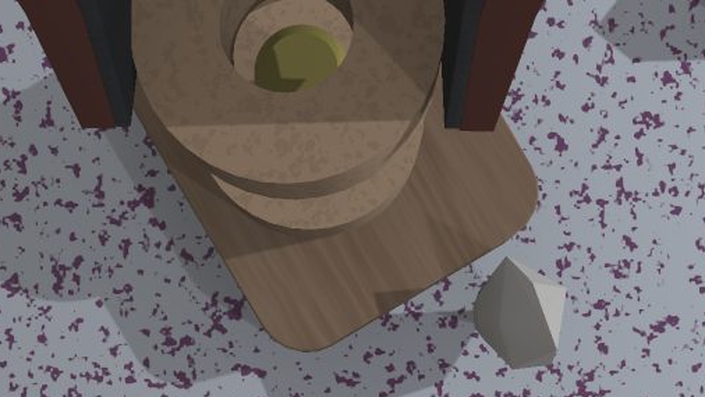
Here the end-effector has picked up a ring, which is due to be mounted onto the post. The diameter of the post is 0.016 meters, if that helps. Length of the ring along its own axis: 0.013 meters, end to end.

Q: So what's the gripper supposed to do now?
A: It's lined up and straight, so push it straight on.
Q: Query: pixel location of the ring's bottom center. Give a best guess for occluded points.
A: [294, 54]
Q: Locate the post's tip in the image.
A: [301, 69]
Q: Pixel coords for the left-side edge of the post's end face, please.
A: [265, 76]
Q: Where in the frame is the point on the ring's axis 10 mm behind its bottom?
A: [288, 31]
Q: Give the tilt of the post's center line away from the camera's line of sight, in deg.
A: 17°
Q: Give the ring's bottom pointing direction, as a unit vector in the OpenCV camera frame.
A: [0.05, -0.02, 1.00]
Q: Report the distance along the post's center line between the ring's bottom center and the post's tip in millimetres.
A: 10.4 mm
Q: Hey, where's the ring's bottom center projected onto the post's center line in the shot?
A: [297, 48]
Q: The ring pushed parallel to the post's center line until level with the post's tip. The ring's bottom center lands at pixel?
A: [298, 74]
